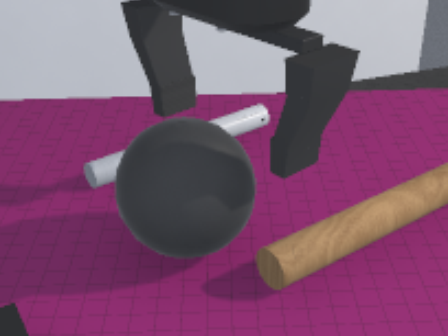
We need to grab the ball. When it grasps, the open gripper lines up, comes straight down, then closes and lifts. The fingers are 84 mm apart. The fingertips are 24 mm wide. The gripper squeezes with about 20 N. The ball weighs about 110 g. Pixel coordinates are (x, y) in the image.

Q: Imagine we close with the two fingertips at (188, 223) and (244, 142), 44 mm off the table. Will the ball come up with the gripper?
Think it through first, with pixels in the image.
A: Way in: clear.
The fingers overlap it by 27 mm from their tips.
Width at the pads: 66 mm
Once gripped, the pads press on it about 15° from head-on.
Weight: about 110 g
Center of mass: (186, 188), 18 mm horizontally from the middle of where it's gripped
The pads can hold that.
Answer: Yes
